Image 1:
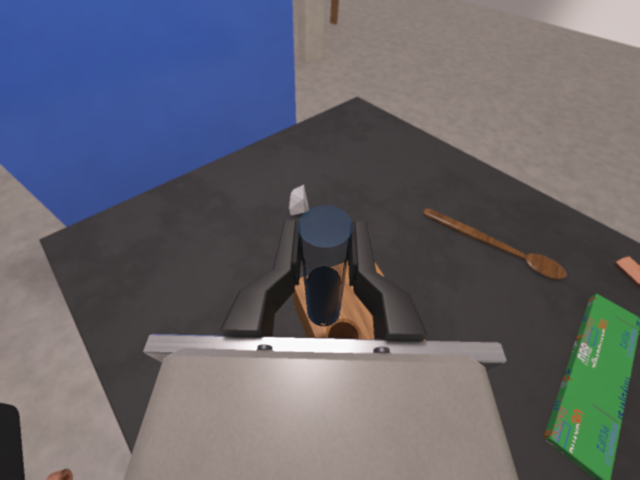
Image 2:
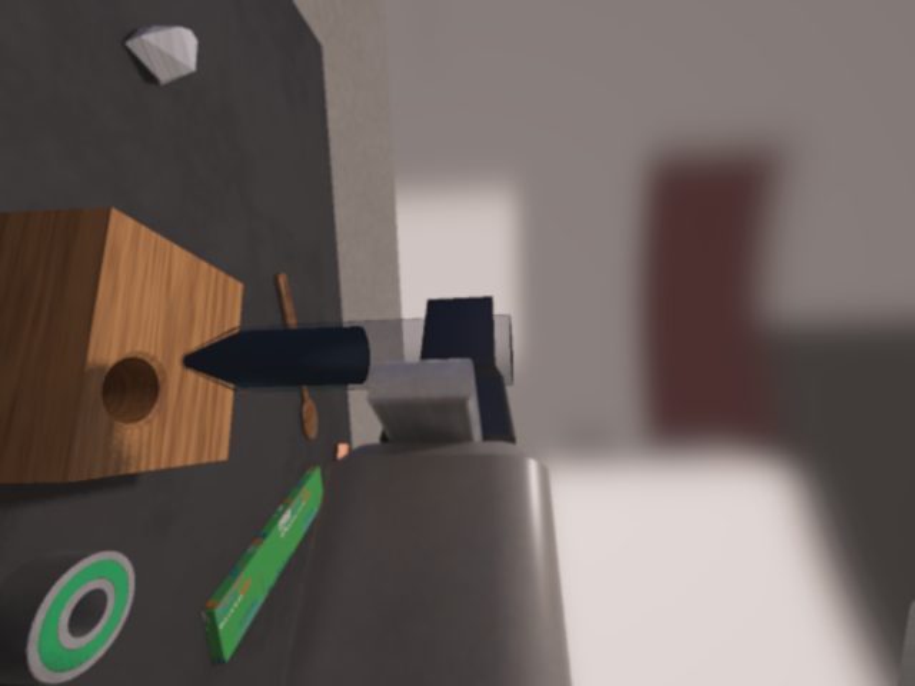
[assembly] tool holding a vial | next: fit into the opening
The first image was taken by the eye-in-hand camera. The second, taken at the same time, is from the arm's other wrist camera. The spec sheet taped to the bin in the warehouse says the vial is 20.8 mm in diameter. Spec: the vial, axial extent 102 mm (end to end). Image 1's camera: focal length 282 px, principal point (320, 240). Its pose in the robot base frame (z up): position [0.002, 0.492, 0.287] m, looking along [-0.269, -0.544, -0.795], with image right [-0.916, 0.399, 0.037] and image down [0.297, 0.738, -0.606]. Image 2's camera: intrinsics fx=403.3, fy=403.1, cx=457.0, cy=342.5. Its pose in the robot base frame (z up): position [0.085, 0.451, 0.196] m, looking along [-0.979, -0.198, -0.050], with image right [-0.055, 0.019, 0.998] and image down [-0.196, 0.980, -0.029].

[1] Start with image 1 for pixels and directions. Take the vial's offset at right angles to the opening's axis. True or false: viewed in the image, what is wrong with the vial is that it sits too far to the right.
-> False
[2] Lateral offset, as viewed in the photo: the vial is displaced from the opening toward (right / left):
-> Left
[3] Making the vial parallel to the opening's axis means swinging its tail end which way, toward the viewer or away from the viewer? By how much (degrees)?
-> 2° away
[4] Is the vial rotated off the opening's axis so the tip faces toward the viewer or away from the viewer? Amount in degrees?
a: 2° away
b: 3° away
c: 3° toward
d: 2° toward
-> a
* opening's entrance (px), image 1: (343, 335)
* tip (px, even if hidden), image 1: (323, 321)
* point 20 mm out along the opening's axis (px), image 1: (346, 326)
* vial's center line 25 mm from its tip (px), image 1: (323, 306)
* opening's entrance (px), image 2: (138, 389)
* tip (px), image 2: (186, 361)
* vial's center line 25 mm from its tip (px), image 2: (261, 358)
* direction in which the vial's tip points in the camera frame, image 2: [-0.99, 0.04, 0.09]
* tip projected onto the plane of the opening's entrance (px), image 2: (102, 363)
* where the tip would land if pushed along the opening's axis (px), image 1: (321, 334)
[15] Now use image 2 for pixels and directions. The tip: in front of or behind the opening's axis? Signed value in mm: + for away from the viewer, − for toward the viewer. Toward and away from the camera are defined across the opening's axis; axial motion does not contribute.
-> -14.0
